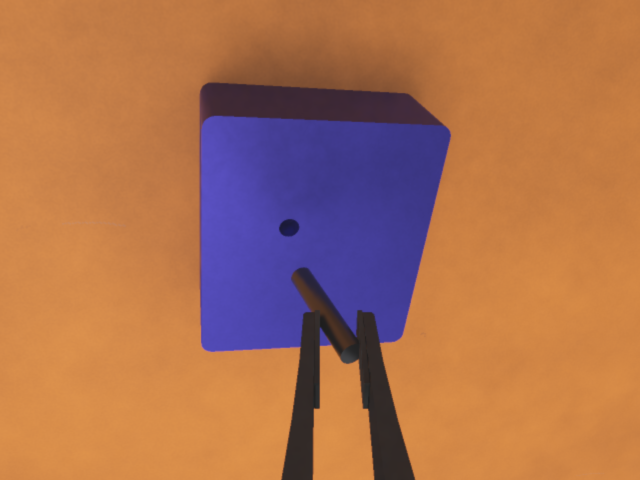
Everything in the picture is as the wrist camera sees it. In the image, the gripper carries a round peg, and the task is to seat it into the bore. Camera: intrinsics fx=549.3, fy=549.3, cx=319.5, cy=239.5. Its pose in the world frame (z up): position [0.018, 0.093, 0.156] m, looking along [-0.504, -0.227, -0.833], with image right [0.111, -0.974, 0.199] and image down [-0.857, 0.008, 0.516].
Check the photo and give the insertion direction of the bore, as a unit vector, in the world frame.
[0.00, 0.00, -1.00]
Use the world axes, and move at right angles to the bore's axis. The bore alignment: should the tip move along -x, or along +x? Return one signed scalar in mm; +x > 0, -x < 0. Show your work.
Move right ≈ 0.6 mm, along [0.33, -0.94, 0.00]
Move farther from the camera ≈ -2.6 mm, along [-0.94, -0.33, 0.00]
x: 0.6 × 0.33 + -2.6 × -0.94 = 2.6 mm
Final answer: +2.6
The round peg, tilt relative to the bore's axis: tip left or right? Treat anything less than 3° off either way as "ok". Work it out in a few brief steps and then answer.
Tip at (301, 276)
20 mm back along its center line: (335, 327)
If it were straight, that would be at (317, 329)
The difference has a component of 17.8 px right
At about 4.63 px/mm, that's 17.8 / 4.63 = 3.8 mm
Its tail end leans asin(3.8 / 20) = 11° that way, so its tip points left
Final answer: left
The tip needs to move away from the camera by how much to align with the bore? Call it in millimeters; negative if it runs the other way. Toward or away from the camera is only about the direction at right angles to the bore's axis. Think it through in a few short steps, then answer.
Tip at (301, 276), bore at (289, 227)
Gap along the axis ≈ 19.2 mm
Pushed straight in, it lands at (289, 236)
Its miss has a component of 8.1 px farther from the camera
Scale that way ≈ 3.12 px/mm
Offset = 8.1 / 3.12 = 2.6 mm
Final answer: -2.6
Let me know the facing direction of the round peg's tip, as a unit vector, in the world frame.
[0.01, 0.21, -0.98]
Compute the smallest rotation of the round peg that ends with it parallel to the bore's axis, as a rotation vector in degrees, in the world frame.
[-12, 0, 0]
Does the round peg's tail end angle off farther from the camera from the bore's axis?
yes
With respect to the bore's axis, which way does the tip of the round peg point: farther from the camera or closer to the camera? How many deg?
4° closer
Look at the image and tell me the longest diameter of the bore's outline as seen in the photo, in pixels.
21
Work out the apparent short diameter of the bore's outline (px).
17
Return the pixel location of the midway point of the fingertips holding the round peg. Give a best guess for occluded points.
(338, 321)
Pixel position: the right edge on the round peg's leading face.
(310, 271)
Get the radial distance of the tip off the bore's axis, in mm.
2.7
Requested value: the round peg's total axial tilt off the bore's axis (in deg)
12
